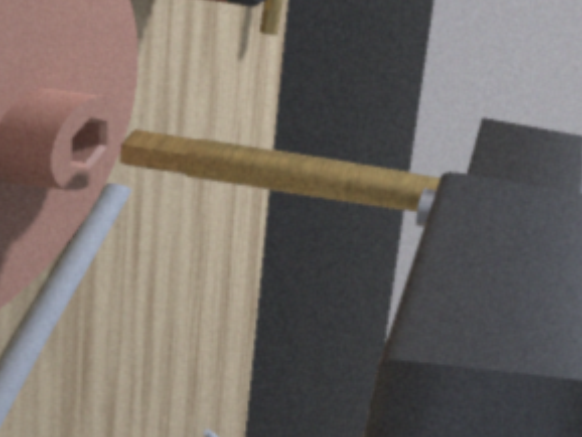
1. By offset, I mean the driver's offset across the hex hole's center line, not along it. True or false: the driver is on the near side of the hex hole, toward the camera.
False
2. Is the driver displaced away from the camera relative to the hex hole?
Yes
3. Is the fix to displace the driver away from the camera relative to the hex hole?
No
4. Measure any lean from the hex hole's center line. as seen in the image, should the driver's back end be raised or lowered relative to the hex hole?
it should be raised.
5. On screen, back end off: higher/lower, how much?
Lower, 1.9°
